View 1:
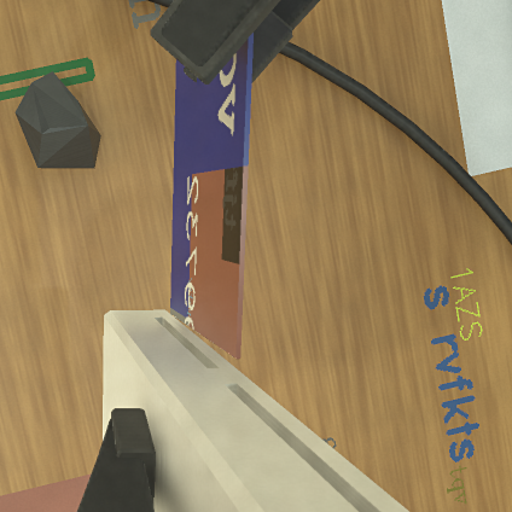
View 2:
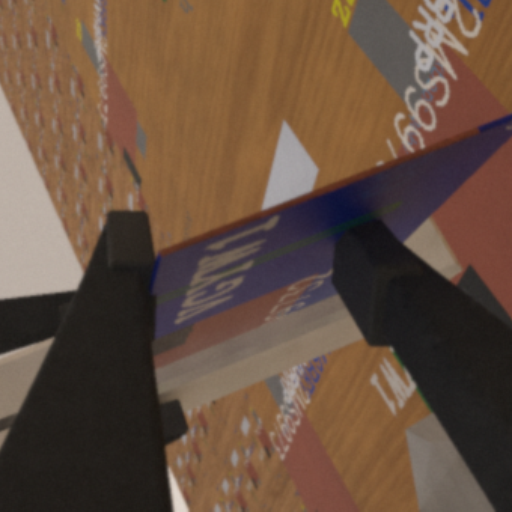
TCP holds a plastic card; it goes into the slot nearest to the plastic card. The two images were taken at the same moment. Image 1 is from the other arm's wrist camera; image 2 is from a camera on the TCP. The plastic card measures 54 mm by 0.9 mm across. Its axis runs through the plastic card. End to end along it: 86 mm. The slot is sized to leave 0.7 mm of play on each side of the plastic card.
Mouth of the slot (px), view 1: (181, 338)
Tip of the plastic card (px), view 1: (199, 332)
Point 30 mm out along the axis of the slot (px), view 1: (185, 208)
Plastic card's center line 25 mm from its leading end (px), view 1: (202, 216)
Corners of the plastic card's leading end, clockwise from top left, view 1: (171, 315), (174, 315), (238, 357), (233, 357)
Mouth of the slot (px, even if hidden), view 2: (285, 309)
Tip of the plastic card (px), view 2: (245, 330)
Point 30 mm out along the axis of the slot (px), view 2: (314, 271)
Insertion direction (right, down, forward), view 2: [0.03, 0.44, 0.90]
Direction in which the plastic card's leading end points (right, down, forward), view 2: [0.01, 0.45, 0.89]
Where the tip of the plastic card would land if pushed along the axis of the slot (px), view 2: (242, 334)
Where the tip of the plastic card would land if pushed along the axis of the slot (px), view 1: (198, 349)

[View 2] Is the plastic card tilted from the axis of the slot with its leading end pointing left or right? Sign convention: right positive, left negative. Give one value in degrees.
-1

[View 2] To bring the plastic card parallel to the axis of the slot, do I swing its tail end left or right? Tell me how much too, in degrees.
1 deg left

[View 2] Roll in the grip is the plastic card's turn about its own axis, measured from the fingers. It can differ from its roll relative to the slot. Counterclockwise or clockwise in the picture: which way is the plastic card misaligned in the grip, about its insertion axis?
counterclockwise

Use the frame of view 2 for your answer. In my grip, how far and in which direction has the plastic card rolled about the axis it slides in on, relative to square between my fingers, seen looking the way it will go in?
22° counterclockwise

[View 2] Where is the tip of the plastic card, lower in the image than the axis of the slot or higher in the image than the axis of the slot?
Lower

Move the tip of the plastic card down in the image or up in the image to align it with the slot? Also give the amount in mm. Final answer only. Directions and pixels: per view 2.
5.2 mm up

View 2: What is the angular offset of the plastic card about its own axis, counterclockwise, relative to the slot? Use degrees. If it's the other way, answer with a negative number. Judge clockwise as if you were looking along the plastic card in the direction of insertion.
0

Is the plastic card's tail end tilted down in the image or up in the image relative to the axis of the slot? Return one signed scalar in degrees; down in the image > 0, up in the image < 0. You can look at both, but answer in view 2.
0

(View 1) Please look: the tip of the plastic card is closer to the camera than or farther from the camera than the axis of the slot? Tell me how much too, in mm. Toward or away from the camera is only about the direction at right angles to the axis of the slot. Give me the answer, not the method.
10.3 mm closer

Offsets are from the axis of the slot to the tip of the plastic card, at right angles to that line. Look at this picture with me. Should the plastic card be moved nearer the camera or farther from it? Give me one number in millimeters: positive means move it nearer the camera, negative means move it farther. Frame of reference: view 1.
-10.3 mm
